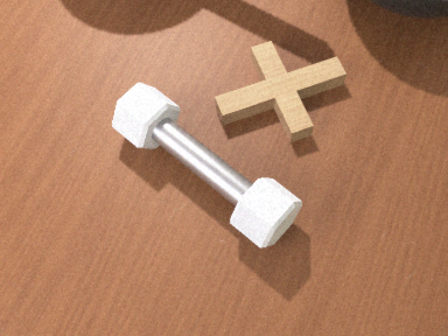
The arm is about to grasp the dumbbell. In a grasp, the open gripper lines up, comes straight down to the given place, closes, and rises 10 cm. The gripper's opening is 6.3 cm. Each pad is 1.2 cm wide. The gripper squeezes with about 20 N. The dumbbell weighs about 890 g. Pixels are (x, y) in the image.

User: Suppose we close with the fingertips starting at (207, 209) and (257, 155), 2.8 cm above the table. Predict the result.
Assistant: It slips out of the fingers as they lift.
